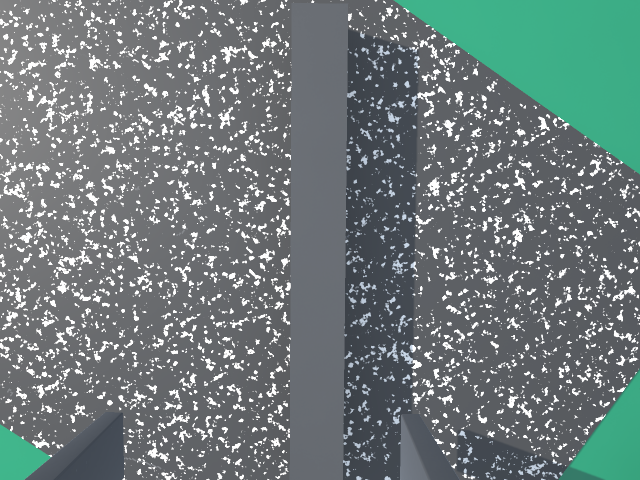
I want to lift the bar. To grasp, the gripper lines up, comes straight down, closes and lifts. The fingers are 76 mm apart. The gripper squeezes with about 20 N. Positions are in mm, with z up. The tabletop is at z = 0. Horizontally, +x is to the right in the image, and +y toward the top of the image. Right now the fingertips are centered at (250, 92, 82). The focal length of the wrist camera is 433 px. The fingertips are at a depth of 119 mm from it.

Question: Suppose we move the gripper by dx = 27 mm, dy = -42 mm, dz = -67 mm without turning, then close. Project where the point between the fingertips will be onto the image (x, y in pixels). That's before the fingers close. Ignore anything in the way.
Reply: (344, 459)

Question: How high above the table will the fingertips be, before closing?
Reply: 15 mm

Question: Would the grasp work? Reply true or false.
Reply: true
